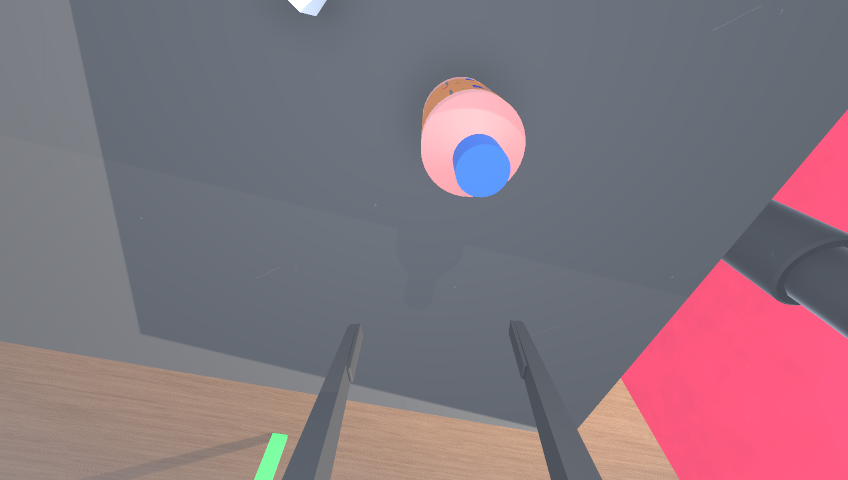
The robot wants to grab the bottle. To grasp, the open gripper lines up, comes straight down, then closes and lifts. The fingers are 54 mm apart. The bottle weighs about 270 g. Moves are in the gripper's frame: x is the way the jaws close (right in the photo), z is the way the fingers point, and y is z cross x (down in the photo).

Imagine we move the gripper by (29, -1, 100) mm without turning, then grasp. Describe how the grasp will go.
The fingers miss it, and close on air.
